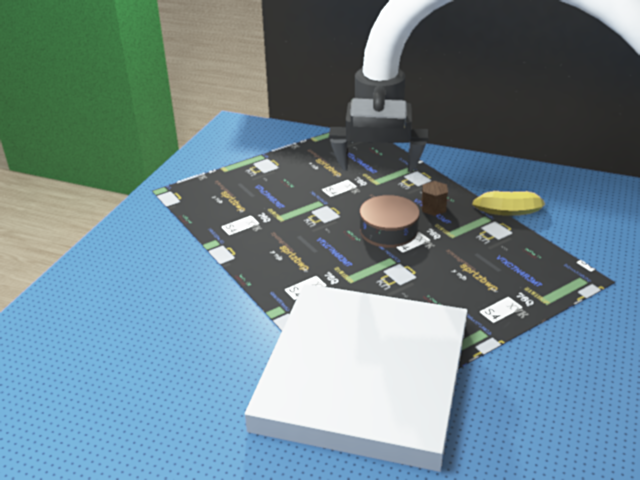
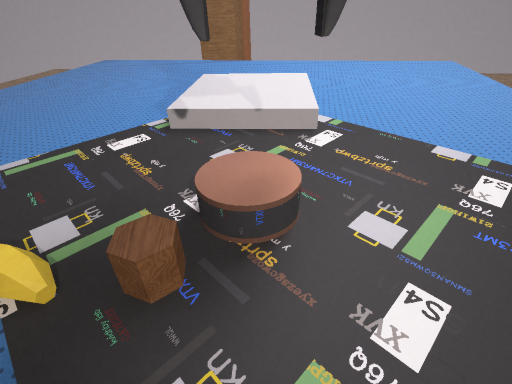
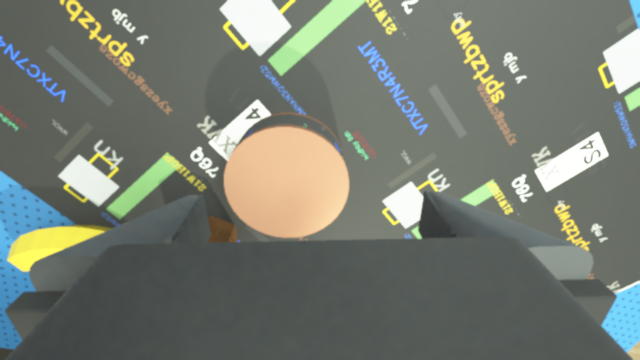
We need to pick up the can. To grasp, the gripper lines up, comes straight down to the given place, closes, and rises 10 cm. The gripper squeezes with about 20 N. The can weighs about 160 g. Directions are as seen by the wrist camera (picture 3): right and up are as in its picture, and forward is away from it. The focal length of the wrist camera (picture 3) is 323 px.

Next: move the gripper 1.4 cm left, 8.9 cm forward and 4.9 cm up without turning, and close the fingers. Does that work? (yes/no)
no

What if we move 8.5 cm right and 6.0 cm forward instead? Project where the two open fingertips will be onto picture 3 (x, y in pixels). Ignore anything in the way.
[397, 203] and [538, 200]

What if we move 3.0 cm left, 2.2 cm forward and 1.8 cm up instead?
[156, 167] and [337, 164]
